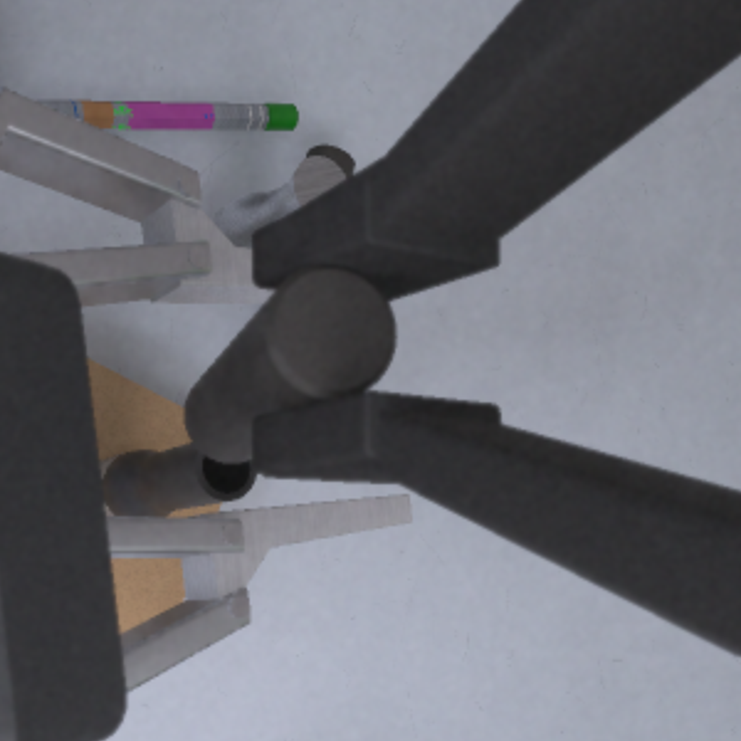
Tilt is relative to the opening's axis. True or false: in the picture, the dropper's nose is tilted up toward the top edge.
False
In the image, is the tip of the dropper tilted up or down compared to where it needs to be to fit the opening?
down
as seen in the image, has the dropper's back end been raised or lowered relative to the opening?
it's been raised.
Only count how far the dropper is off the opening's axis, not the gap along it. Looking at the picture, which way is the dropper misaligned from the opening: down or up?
Up
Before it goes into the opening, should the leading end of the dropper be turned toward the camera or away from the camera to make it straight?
toward
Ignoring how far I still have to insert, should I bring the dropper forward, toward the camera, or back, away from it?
I should bring it back.
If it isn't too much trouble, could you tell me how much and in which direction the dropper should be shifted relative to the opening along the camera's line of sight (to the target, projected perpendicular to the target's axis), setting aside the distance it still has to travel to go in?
13 mm away from the camera
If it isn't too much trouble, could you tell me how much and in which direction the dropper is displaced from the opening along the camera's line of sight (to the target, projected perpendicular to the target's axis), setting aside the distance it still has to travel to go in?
13 mm toward the camera
